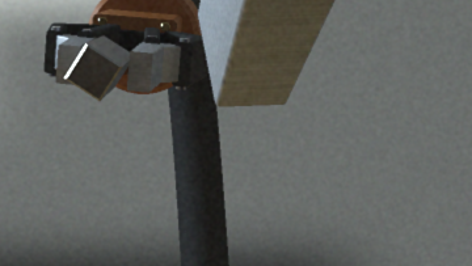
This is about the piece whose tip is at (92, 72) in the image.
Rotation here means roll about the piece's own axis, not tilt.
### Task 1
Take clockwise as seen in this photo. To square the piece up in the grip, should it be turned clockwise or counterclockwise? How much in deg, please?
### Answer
28 degrees counterclockwise

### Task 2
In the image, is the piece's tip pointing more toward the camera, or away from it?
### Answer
Toward
